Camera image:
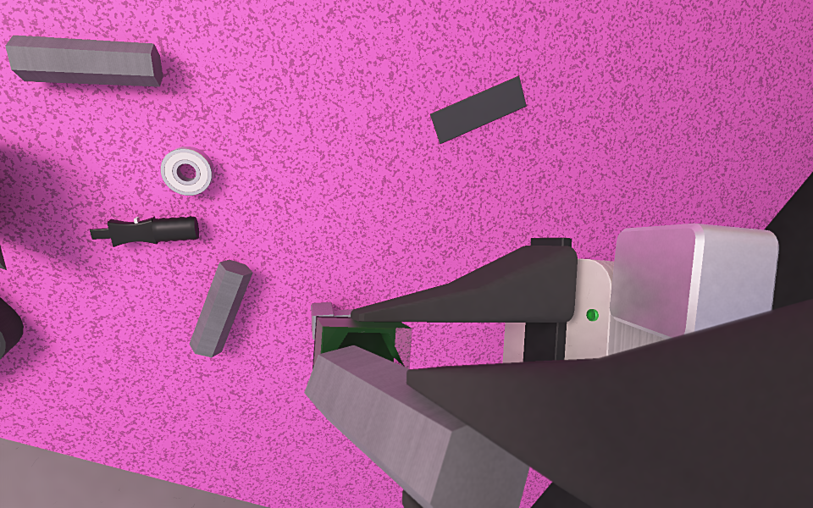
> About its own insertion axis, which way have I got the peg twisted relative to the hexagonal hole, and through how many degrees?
Counterclockwise, through 11.8 degrees.

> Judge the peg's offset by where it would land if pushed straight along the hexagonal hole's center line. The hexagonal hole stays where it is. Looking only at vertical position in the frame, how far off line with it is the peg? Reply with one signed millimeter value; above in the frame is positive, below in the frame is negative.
-1.4 mm

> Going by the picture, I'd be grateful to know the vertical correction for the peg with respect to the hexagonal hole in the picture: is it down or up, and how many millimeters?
Up, 1.4 mm

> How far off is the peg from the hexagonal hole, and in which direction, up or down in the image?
1.4 mm down

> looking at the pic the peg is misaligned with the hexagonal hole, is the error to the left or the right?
to the left

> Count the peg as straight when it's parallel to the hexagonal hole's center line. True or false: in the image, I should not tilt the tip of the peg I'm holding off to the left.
True

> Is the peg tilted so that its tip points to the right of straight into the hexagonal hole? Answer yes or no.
no
